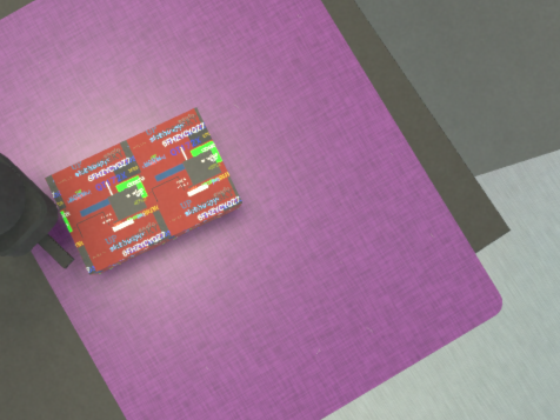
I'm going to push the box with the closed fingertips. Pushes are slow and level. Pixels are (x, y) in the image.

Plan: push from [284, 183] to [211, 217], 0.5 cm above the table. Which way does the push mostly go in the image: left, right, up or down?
left

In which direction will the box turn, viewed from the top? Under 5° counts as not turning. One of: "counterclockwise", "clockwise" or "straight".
clockwise
